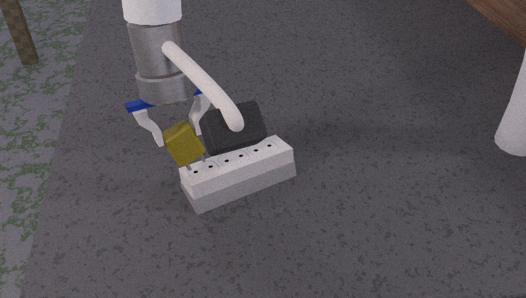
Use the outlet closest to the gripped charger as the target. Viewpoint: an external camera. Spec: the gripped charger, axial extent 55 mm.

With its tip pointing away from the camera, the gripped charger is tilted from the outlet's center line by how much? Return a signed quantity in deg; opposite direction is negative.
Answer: 5
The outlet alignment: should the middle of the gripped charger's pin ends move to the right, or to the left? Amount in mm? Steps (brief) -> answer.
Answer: Tip at (197, 165), outlet at (203, 169)
Gap along the axis ≈ 7.8 mm
Pushed straight in, it lands at (198, 170)
Its miss has a component of 5.0 px to the left
Scale that way ≈ 0.87 px/mm
Offset = 5.0 / 0.87 = 5.7 mm
Answer: 5.7 mm right
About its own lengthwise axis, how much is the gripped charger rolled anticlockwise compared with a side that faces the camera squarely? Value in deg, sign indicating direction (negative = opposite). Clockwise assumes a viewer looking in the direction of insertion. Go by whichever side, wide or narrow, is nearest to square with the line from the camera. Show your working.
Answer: Across its tip, its midline runs from (188, 171) to (205, 159)
Square to the camera, that would run from (188, 170) to (205, 159)
So it's rolled about 1° anticlockwise
Answer: 1
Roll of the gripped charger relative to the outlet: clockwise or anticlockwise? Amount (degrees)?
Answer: 3° clockwise
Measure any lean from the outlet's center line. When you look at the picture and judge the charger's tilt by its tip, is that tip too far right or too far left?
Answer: The tip is too far right.
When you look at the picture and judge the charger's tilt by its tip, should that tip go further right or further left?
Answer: The tip should go further left.
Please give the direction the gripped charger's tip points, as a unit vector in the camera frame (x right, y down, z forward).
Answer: [0.37, 0.71, 0.60]
